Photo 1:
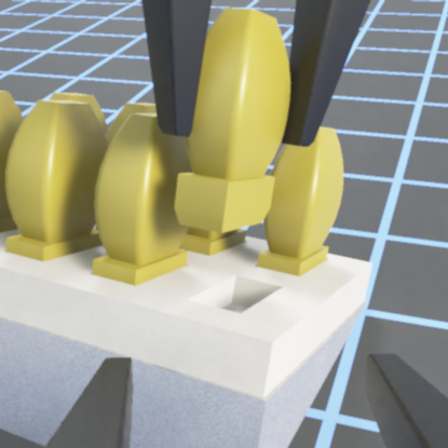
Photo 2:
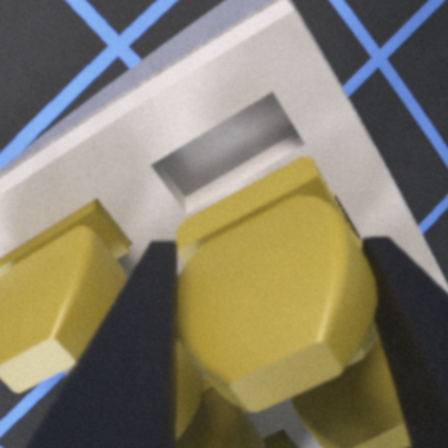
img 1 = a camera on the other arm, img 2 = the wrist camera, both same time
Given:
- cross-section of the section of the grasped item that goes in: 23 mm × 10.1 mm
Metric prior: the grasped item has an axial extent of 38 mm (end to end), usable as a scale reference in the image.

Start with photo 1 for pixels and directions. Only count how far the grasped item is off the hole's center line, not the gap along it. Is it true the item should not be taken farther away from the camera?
Yes
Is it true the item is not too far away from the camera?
No
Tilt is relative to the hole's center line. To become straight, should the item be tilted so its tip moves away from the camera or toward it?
It should be tilted so its tip moves away from the camera.
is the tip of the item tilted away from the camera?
no
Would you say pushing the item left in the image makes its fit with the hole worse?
Yes
